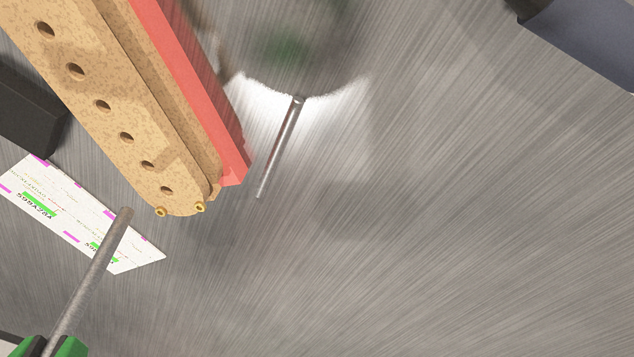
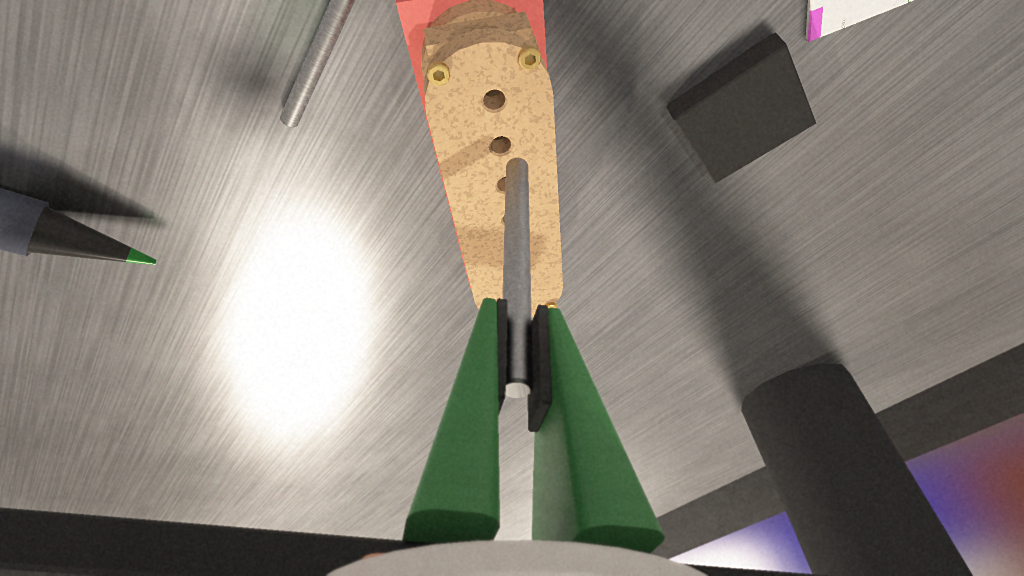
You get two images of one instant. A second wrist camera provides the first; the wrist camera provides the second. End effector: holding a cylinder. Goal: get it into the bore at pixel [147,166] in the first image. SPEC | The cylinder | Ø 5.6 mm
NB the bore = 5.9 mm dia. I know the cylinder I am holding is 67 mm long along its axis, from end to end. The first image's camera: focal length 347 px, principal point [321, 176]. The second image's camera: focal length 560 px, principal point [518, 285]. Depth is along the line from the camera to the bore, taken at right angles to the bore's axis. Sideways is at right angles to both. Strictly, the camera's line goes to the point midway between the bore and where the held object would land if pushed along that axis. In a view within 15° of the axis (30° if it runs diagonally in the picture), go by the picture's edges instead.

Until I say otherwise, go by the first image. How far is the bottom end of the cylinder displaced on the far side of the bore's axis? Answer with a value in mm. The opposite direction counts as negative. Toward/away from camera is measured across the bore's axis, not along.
+5.5
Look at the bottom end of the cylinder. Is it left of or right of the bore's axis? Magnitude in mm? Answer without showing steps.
5.5 mm right
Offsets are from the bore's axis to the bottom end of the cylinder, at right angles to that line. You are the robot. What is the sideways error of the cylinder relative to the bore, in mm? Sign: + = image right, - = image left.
+5.5 mm
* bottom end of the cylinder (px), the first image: [127, 210]
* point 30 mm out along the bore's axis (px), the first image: [101, 217]
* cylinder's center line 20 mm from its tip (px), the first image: [105, 252]
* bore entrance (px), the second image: [501, 146]
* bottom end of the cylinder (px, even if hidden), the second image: [517, 166]
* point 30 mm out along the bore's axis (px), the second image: [517, 220]
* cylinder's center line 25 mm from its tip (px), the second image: [517, 229]
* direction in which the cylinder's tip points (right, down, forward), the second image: [0.00, -0.71, 0.70]
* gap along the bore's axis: 18.7 mm
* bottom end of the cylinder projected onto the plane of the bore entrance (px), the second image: [506, 122]
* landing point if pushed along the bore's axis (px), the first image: [152, 180]
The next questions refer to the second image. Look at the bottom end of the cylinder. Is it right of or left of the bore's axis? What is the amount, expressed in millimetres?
2.9 mm right
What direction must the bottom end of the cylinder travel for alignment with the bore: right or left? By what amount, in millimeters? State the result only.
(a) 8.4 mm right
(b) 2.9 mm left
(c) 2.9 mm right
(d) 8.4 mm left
b
